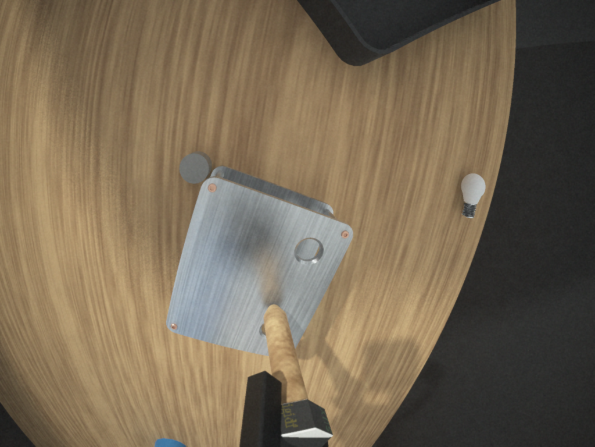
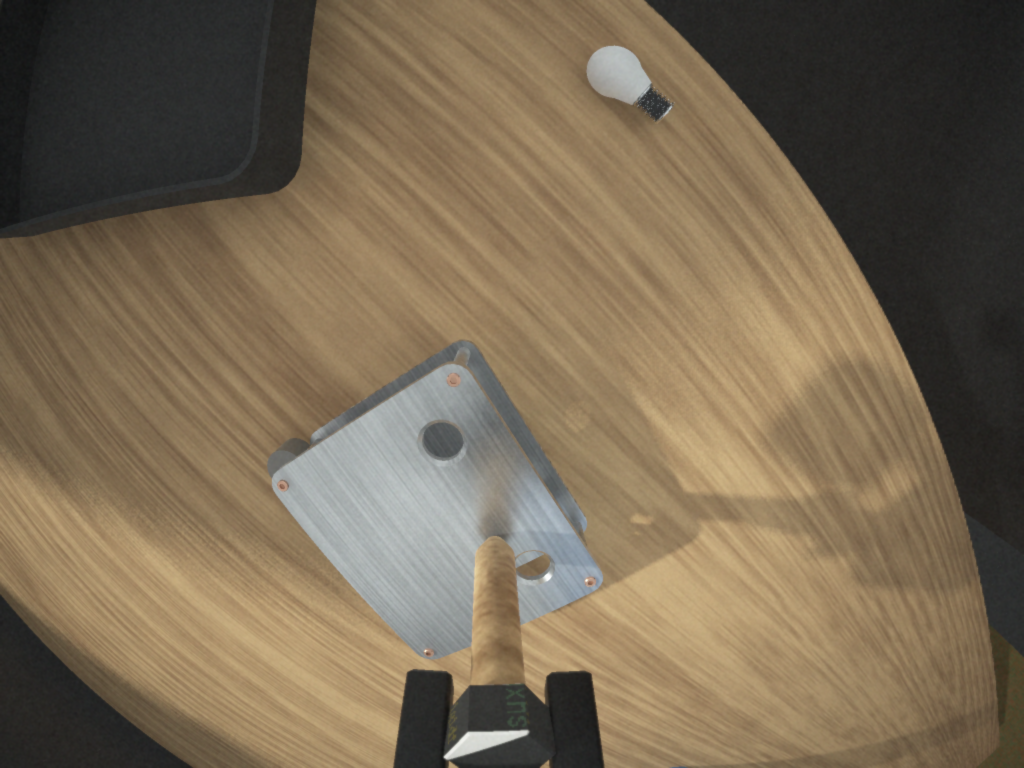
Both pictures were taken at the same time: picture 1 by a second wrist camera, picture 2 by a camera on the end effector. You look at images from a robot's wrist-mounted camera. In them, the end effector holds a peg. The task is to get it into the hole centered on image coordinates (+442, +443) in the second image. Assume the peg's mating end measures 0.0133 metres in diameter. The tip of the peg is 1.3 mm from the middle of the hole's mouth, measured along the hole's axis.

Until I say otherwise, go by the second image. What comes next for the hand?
Move the peg 22 mm left and 35 mm to the near side. Then slide it straight in.
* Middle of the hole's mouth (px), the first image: [309, 251]
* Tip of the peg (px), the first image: [273, 309]
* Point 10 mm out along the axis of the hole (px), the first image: [312, 259]
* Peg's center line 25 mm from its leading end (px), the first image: [279, 337]
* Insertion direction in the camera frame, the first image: [-0.16, -0.33, 0.93]
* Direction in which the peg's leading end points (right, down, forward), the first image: [-0.18, -0.34, 0.92]
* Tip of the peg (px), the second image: [494, 544]
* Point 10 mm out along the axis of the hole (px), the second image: [438, 455]
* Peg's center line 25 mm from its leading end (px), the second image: [495, 587]
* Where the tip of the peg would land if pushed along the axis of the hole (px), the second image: [494, 542]
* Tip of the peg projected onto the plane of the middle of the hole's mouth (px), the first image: [273, 307]
